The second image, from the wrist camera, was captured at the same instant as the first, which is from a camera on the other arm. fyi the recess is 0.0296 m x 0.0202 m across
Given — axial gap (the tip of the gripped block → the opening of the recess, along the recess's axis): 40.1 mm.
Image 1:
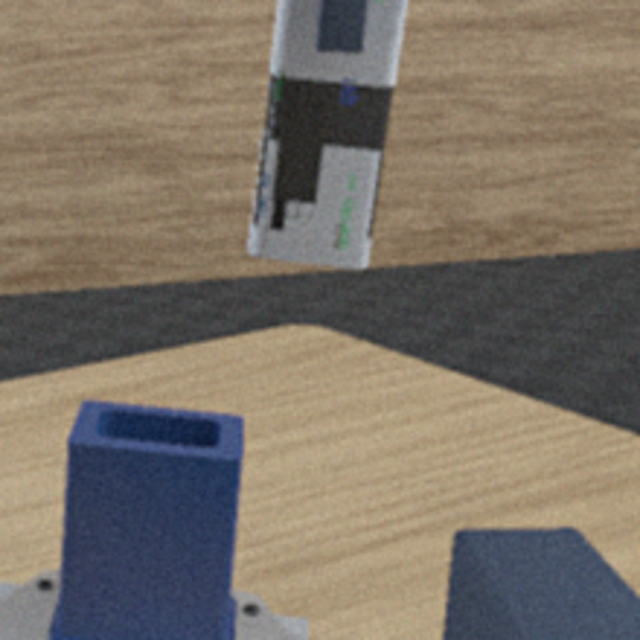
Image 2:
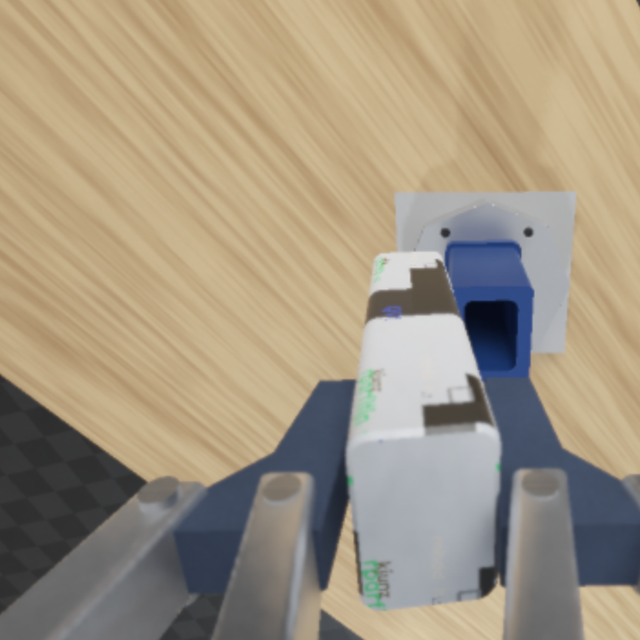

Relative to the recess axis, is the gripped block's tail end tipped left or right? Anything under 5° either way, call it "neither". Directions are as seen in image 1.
neither
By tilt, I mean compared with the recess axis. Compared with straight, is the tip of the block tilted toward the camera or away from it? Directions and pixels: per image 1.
The tip is tilted 6° away from the camera.
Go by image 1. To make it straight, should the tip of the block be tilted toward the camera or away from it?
The tip should be tilted 6° toward the camera.
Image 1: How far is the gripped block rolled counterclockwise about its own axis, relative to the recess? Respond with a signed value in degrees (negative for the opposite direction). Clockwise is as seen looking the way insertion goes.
0
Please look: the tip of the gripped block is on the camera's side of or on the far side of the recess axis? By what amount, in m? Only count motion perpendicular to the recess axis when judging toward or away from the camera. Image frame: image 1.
0.026 m to the far side
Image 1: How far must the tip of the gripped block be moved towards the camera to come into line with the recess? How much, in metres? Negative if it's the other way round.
0.026
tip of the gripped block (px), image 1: (306, 252)
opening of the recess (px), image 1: (158, 428)
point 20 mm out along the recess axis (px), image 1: (164, 348)
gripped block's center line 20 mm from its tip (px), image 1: (317, 175)
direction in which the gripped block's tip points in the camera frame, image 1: [-0.06, 0.95, 0.32]
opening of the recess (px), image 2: (490, 336)
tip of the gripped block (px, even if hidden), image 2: (410, 300)
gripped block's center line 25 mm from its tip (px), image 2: (413, 338)
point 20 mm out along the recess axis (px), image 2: (494, 363)
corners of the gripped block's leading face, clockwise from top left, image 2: (375, 255), (440, 252), (442, 342), (381, 346)
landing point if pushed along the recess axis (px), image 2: (418, 256)
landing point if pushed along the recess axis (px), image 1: (292, 406)
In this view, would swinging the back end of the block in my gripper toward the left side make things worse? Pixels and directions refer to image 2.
No
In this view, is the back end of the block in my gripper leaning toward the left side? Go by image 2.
No
